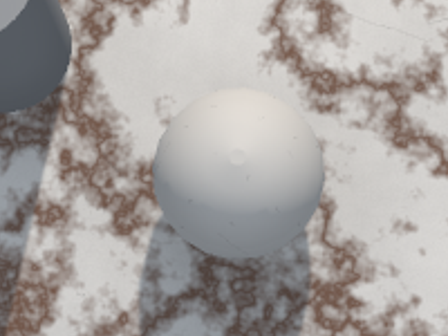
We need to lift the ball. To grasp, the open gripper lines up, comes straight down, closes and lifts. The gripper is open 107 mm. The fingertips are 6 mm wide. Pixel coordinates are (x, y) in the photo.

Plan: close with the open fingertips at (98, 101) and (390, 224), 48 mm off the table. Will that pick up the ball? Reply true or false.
false
